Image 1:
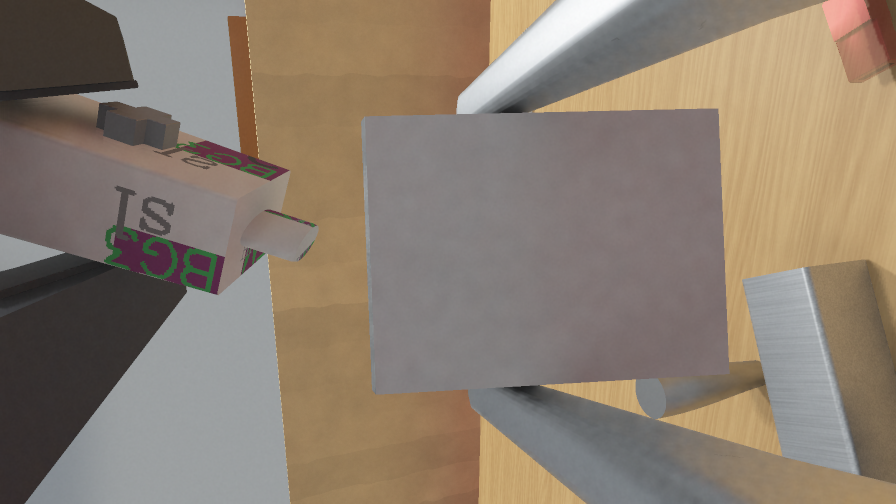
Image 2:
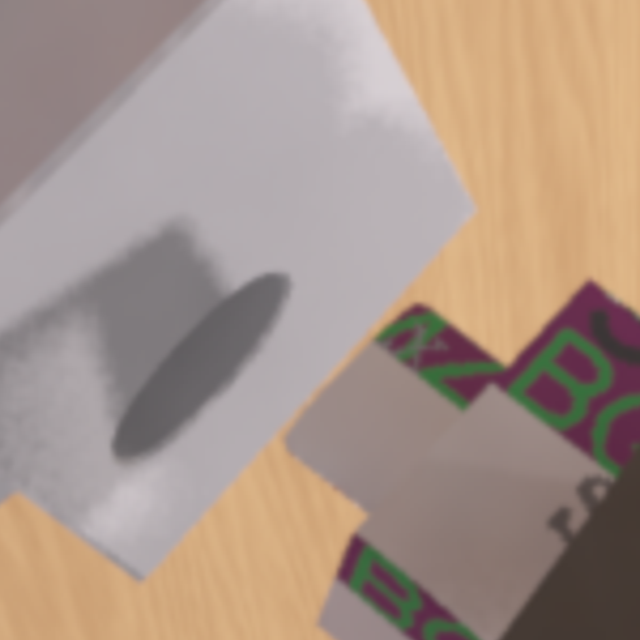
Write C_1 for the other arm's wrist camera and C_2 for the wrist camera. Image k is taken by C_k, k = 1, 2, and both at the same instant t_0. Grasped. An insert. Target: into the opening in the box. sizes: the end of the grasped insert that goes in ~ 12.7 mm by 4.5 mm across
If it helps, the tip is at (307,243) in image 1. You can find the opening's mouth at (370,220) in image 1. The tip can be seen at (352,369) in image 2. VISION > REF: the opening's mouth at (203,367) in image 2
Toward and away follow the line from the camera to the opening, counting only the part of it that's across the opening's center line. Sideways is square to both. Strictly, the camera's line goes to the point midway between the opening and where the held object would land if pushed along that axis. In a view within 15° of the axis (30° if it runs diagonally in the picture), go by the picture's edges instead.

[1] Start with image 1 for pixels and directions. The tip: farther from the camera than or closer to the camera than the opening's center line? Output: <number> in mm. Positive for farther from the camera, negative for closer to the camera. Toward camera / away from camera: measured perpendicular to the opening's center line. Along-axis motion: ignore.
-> 4.6
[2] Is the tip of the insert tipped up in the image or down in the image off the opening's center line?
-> down
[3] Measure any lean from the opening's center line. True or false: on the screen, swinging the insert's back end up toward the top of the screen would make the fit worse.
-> True
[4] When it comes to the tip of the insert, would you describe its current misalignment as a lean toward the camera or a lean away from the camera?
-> Toward
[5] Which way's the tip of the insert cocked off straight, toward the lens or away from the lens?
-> Toward
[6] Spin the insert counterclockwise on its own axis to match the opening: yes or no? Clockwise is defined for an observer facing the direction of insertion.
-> yes
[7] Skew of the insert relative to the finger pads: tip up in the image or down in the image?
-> down
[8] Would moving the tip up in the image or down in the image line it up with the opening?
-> up
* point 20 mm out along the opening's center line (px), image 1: (222,225)
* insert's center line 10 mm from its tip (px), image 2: (488,476)
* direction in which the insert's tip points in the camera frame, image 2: [-0.79, -0.61, 0.04]
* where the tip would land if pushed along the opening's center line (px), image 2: (240,288)
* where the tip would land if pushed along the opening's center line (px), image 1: (373,240)
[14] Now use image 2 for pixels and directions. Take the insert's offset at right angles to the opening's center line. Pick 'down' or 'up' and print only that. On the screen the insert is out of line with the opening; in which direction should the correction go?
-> down
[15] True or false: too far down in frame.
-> False
